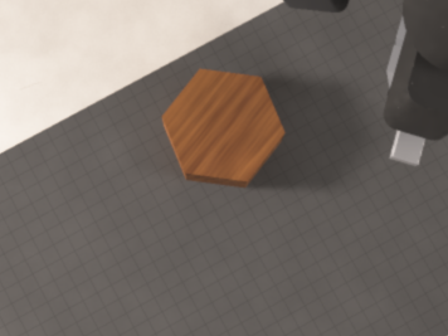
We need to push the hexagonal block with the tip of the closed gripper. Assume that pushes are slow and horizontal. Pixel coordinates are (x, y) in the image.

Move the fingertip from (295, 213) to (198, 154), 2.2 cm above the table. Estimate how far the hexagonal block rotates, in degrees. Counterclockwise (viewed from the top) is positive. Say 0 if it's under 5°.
-39
